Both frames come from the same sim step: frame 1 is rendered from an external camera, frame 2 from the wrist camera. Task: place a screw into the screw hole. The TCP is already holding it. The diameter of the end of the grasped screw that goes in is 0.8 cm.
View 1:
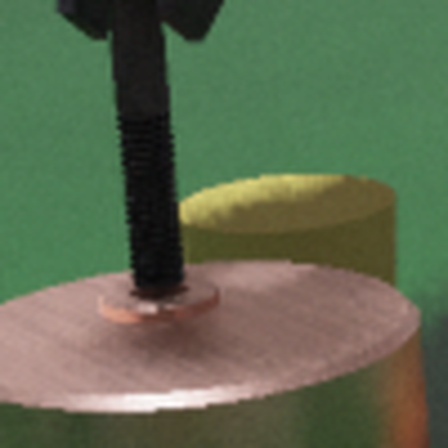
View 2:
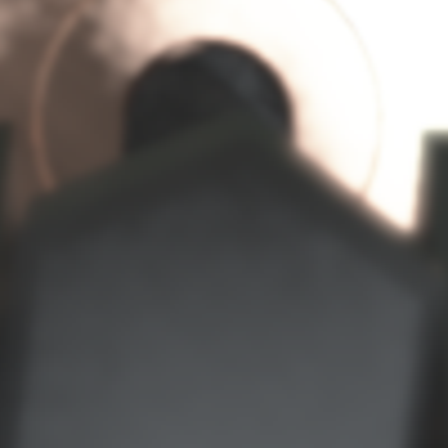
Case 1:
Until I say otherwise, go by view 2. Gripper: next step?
It's lined up and straight, so slide it straight in.
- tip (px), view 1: [158, 281]
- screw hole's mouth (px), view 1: [159, 291]
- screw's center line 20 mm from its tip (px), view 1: [146, 147]
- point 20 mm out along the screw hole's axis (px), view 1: [146, 157]
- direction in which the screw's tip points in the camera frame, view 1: [0.04, 0.96, 0.26]
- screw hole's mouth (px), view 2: [208, 123]
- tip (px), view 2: [209, 129]
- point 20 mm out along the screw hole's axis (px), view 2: [213, 195]
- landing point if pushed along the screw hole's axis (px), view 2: [209, 125]
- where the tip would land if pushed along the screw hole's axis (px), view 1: [159, 291]
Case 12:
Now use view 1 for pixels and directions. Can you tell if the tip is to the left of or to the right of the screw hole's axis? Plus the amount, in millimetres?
0.0 mm
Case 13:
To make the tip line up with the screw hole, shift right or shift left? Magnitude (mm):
0.0 mm
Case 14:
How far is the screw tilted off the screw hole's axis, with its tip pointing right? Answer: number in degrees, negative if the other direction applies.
0
